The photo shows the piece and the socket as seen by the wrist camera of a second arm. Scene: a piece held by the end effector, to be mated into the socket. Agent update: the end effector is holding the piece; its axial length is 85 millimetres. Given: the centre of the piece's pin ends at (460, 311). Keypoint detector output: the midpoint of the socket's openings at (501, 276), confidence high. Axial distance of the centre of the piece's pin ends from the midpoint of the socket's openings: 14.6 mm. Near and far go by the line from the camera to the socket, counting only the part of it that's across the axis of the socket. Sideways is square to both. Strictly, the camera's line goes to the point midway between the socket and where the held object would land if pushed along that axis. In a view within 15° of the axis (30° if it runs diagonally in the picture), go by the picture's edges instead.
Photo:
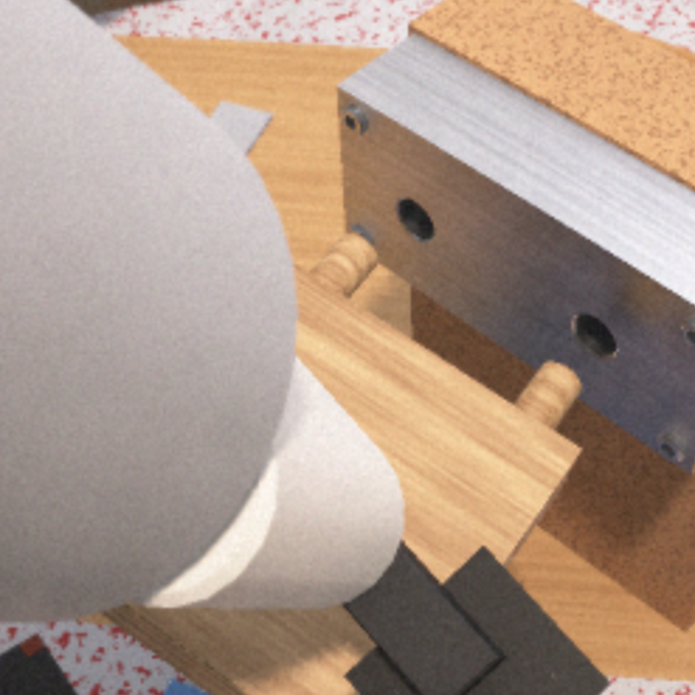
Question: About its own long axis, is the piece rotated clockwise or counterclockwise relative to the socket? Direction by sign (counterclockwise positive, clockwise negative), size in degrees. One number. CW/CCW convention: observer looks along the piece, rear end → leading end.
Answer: -11

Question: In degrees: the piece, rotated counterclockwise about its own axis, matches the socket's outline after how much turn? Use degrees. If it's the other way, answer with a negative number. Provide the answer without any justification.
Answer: +11

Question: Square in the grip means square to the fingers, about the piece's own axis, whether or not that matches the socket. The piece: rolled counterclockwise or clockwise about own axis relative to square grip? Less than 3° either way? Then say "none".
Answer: none

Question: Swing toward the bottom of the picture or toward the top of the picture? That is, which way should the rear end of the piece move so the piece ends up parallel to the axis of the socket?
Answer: up

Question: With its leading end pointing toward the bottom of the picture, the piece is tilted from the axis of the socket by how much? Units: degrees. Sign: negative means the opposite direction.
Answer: -9

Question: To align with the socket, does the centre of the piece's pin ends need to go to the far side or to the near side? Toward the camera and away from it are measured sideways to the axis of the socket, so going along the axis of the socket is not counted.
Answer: far side

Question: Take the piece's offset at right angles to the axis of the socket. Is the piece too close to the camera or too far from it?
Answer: Too close
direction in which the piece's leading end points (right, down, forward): [0.55, -0.67, 0.49]
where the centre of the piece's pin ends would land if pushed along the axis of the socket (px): (509, 269)
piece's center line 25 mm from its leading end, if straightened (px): (370, 389)
